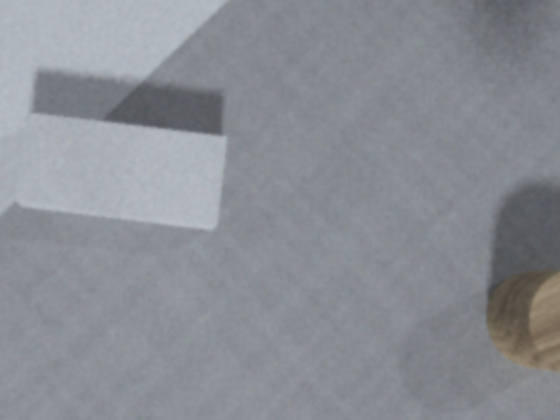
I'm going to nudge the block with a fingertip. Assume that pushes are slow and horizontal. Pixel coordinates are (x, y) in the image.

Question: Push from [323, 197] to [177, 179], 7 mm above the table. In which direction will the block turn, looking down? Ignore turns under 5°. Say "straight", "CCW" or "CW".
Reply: straight
